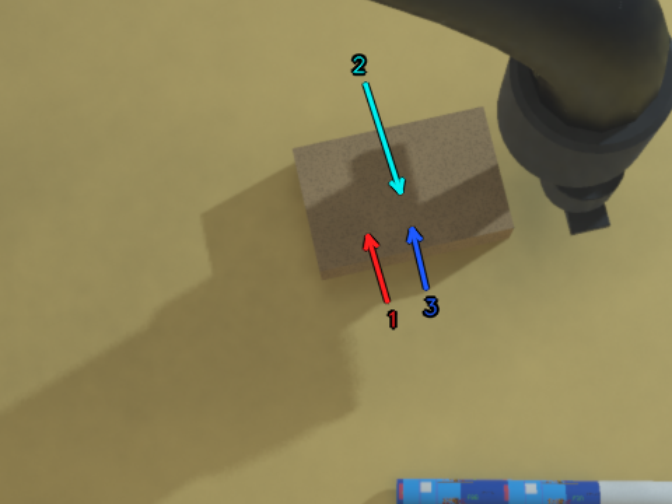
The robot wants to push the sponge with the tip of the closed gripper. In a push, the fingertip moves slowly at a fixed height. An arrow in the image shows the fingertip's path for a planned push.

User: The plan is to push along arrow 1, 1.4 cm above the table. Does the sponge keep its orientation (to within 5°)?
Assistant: No.
